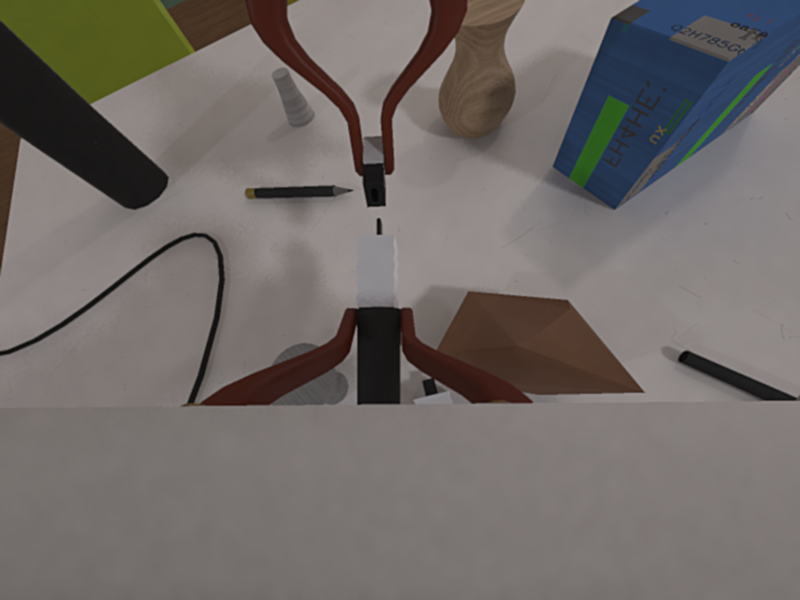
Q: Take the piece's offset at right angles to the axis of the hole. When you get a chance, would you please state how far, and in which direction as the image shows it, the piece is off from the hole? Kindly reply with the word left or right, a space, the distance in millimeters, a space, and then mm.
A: right 1.6 mm
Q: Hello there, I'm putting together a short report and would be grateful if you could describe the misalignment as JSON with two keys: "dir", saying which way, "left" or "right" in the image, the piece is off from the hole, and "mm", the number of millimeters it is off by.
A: {"dir": "right", "mm": 1.6}
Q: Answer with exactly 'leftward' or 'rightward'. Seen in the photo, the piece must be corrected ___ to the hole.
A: leftward
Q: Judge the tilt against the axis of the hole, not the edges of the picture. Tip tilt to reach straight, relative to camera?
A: 16° away from the camera.
